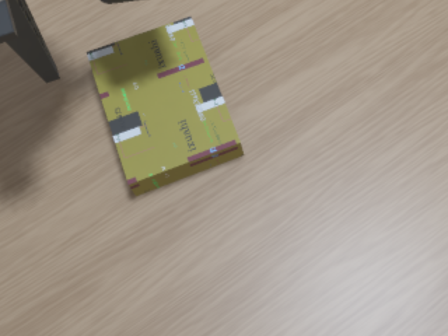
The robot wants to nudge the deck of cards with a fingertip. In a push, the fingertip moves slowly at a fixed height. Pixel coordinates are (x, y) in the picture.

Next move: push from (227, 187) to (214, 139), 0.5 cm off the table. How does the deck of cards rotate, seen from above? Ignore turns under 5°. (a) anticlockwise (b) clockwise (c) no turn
a
